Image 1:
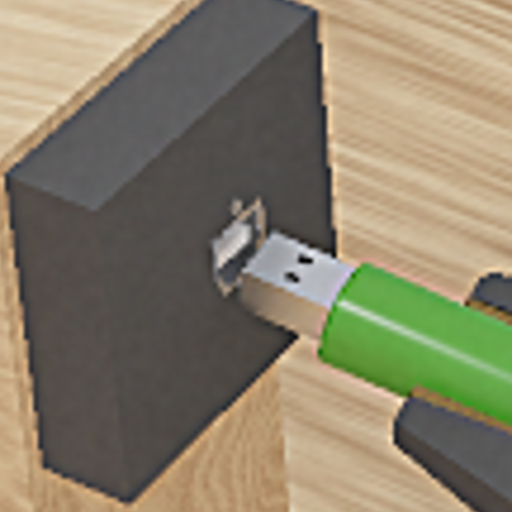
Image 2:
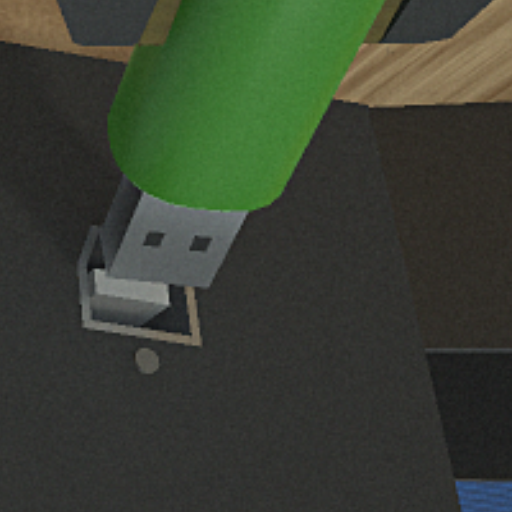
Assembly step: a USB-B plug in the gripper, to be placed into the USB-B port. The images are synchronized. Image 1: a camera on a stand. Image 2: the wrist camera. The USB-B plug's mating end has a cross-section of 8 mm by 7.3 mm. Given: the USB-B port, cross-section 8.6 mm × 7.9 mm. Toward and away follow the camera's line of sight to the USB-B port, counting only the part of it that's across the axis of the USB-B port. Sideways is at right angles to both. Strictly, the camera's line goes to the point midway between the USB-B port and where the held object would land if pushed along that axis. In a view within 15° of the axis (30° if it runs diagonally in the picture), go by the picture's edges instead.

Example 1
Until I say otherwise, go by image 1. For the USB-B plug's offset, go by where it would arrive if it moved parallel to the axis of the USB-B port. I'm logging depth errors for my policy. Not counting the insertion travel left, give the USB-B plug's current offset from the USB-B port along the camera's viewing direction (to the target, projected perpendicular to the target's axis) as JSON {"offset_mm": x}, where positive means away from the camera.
{"offset_mm": 1.5}
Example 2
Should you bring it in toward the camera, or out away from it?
In toward the camera
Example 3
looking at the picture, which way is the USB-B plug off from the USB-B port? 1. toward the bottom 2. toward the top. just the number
1
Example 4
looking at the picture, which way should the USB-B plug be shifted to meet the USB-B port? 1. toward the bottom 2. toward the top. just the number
2
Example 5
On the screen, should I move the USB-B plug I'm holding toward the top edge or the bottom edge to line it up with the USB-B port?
top
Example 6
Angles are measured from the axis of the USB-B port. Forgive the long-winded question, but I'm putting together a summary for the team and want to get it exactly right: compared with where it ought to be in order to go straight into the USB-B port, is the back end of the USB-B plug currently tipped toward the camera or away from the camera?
Away
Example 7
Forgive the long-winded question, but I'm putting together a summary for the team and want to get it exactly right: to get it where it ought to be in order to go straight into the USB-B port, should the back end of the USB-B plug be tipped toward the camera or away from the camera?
Toward
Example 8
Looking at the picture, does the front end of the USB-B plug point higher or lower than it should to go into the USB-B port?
higher
